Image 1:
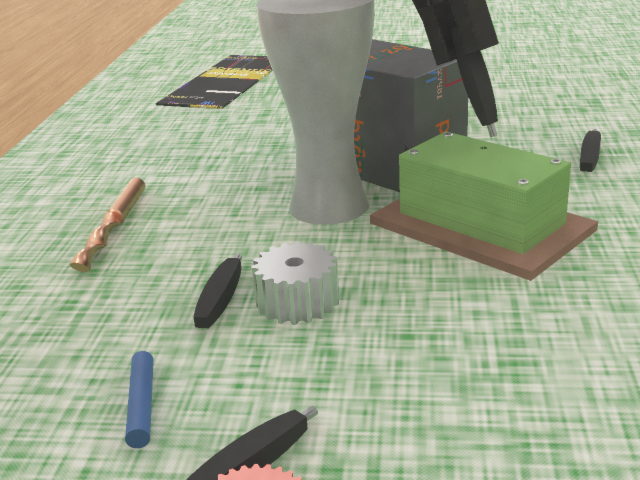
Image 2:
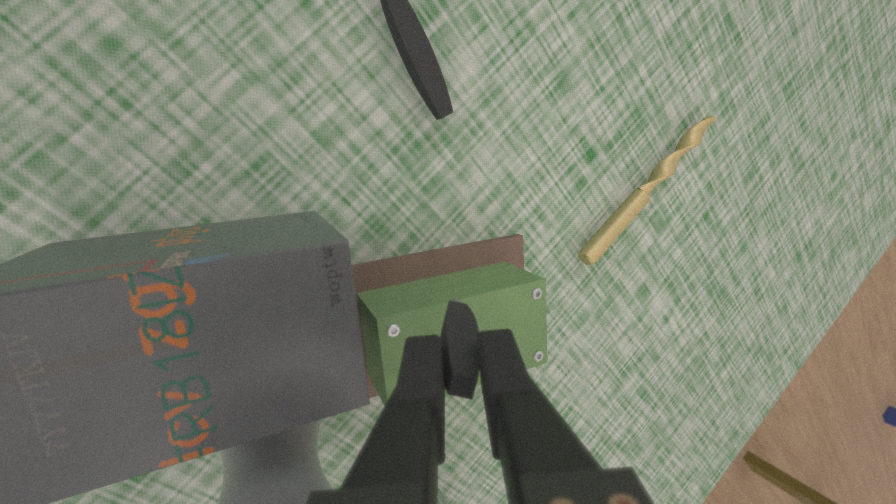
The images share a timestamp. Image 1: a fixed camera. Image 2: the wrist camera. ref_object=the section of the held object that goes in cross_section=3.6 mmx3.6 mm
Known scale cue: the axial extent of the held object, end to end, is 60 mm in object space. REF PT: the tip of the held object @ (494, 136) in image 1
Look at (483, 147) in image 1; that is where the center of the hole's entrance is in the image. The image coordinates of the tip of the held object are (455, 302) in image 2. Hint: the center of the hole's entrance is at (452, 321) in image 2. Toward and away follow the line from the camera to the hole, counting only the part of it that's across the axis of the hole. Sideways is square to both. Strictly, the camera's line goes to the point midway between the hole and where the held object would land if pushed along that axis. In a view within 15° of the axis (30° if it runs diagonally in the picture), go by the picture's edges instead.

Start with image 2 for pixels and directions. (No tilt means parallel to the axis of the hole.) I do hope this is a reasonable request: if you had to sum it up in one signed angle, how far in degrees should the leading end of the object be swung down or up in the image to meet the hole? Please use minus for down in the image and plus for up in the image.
-16.1°
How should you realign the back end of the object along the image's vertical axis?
Tilt it up
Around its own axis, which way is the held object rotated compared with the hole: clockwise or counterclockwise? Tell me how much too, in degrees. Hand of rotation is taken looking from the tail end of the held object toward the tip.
Can't tell exactly from this view: somewhere between 29.0 degrees clockwise and 2.0 degrees counterclockwise. A closer look or another angle would help.
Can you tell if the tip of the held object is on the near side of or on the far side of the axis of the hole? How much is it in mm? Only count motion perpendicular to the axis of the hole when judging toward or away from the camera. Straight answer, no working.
7 mm to the near side
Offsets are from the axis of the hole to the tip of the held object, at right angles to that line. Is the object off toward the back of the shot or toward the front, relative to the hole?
Toward the front
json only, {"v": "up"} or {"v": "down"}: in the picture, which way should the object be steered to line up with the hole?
{"v": "down"}
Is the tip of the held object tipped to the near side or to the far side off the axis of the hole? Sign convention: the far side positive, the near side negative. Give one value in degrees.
17.7
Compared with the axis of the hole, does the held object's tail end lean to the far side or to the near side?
Near side
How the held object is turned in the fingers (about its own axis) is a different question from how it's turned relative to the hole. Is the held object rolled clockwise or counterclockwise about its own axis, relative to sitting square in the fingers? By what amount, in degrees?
Can't tell exactly from this view: somewhere between 26.0 degrees clockwise and 5.0 degrees counterclockwise. I'd look again from closer, or from another side.
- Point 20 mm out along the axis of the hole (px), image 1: (484, 111)
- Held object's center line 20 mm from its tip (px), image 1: (482, 100)
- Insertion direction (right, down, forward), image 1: [0.06, 0.88, 0.47]
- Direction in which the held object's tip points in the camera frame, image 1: [0.33, 0.93, 0.16]
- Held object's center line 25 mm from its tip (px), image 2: (457, 328)
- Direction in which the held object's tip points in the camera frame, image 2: [-0.01, -0.24, 0.97]
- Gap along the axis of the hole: 4 mm
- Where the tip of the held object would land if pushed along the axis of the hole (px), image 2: (451, 299)
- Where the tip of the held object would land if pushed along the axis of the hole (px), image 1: (493, 142)
